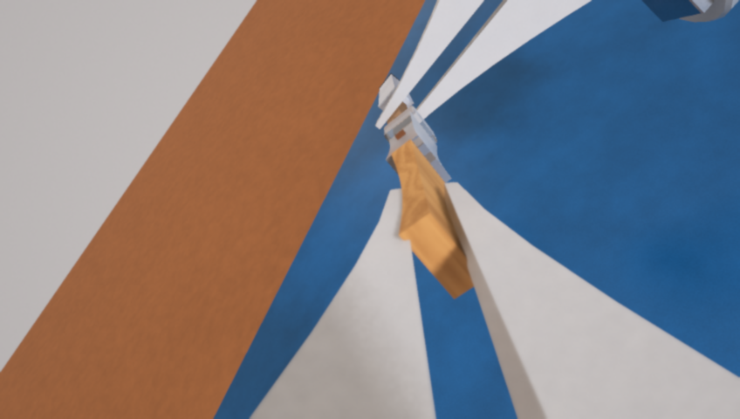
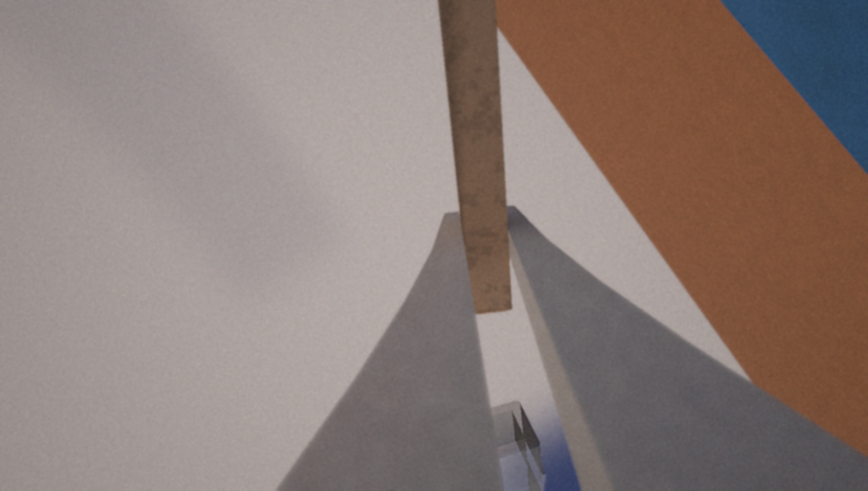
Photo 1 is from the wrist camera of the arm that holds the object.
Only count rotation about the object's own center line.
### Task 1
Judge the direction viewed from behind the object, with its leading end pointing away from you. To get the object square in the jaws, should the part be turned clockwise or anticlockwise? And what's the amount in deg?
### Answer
clockwise, 31°
